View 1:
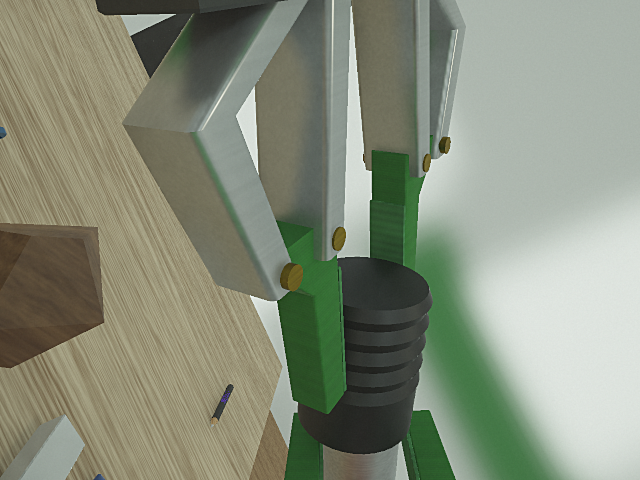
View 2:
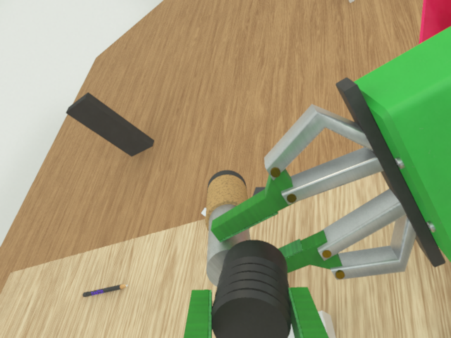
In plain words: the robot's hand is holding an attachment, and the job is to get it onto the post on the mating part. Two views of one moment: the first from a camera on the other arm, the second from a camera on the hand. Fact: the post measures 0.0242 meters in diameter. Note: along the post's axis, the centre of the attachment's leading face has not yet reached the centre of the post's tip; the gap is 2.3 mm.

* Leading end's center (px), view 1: [353, 412]
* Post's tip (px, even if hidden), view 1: [362, 387]
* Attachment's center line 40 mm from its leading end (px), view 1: [368, 282]
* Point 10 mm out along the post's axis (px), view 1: [363, 361]
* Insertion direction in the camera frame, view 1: [0.01, 0.87, 0.49]
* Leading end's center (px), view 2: [255, 267]
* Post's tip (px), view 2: [230, 270]
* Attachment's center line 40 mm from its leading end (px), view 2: [249, 327]
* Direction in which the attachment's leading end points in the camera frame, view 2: [0.14, -0.35, 0.93]
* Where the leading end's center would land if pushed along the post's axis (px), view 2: [254, 264]
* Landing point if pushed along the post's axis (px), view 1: [353, 418]

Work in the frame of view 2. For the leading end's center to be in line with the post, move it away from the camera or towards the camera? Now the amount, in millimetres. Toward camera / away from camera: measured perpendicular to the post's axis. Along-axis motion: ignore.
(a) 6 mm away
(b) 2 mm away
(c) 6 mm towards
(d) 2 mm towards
b

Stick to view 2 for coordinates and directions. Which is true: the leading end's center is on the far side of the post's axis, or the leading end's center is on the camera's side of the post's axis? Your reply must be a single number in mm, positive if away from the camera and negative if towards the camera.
-2

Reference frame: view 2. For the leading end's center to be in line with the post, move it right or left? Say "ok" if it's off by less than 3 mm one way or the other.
Left

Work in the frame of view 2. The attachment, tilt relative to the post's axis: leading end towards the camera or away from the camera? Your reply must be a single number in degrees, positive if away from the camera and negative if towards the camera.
1.1

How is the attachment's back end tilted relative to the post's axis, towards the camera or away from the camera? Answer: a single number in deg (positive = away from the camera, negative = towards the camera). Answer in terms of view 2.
-1.1

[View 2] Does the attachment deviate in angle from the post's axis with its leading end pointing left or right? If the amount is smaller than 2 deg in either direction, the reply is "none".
Right

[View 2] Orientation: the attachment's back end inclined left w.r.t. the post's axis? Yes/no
Yes

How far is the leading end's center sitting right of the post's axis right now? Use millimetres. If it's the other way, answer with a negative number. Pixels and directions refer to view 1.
-2

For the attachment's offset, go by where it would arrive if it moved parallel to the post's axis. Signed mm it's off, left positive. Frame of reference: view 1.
2 mm
